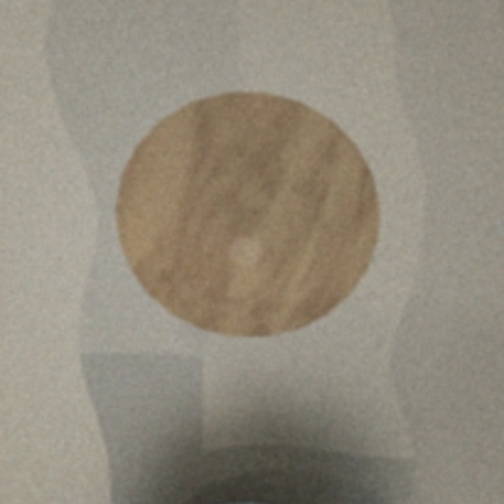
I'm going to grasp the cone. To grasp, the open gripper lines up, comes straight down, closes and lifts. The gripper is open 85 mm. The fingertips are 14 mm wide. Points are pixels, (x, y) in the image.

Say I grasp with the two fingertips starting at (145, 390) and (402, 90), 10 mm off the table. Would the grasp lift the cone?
No
